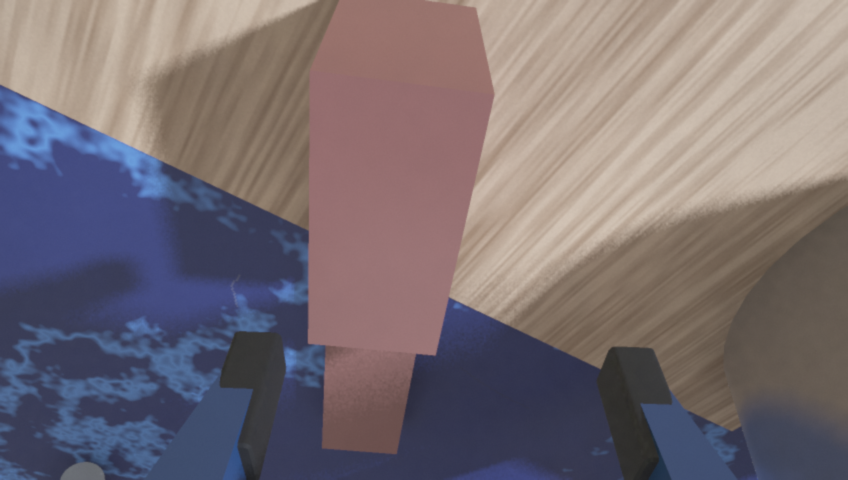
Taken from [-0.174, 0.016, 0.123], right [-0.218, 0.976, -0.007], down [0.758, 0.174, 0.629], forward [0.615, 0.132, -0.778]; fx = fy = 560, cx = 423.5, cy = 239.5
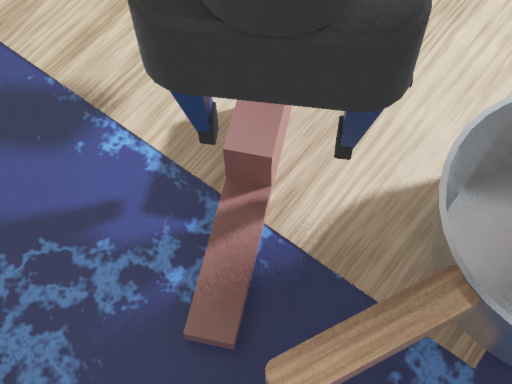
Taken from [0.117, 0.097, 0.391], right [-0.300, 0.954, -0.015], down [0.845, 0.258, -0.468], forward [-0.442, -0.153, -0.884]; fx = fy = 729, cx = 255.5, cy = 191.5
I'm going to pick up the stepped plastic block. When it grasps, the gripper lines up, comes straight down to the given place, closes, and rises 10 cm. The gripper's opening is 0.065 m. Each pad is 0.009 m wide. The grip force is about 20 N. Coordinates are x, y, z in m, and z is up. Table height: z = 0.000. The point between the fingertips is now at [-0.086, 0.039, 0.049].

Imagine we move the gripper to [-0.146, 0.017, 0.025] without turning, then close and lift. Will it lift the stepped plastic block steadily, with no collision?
No.

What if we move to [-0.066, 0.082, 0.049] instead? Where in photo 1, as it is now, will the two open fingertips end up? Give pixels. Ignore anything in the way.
[463, 433] and [734, 443]
